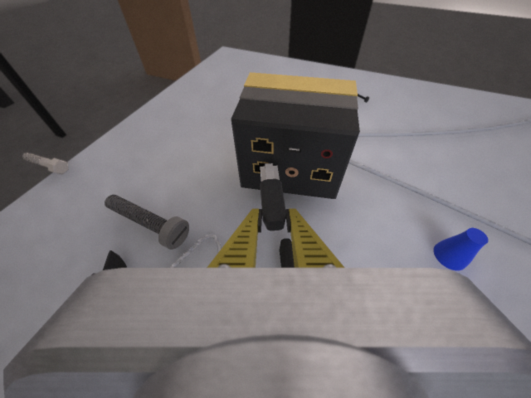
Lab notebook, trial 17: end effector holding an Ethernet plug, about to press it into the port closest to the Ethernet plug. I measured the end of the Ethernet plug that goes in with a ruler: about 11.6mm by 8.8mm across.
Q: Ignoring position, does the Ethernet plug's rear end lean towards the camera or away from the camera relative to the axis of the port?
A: Towards
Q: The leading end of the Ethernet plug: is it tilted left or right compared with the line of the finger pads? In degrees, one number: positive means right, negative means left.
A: -5
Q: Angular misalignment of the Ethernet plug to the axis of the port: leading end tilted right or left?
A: Left
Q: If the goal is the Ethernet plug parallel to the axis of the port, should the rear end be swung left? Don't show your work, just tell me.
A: Yes
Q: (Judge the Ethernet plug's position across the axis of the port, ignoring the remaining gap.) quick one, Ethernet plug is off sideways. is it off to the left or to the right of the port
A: to the right
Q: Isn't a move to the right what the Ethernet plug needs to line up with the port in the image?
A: No
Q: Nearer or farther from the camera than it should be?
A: nearer
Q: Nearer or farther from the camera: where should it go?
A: farther
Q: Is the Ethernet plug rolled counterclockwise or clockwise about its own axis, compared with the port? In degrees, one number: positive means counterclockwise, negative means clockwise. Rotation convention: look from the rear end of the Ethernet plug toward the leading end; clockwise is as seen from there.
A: 0
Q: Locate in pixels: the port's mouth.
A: (263, 169)
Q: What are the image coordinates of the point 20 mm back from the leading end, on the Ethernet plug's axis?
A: (271, 191)
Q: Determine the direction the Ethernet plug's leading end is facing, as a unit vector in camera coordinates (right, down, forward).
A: [-0.09, -0.77, 0.63]
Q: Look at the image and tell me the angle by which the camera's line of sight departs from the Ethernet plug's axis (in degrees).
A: 45
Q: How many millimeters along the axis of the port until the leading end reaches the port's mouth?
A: 3.5 mm
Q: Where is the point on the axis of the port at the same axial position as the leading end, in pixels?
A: (262, 172)
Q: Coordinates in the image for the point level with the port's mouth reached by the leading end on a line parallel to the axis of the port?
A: (269, 165)
